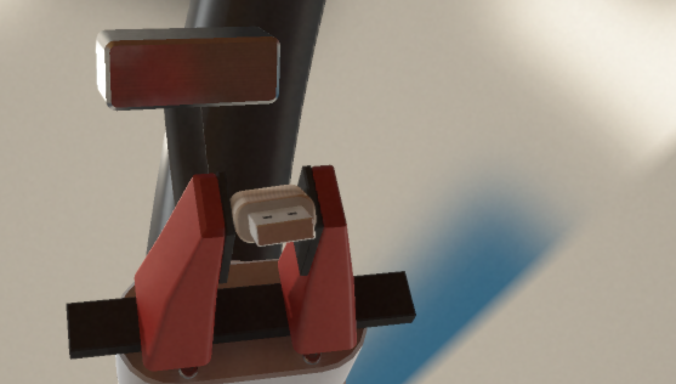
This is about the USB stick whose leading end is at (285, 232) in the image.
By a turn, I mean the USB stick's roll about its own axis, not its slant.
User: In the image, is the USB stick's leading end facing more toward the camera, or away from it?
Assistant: Toward

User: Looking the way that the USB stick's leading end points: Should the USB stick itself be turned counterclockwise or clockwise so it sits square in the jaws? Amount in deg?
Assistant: Counterclockwise, 4°

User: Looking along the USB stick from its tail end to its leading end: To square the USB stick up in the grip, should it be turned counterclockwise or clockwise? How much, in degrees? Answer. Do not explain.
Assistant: Counterclockwise, 4°
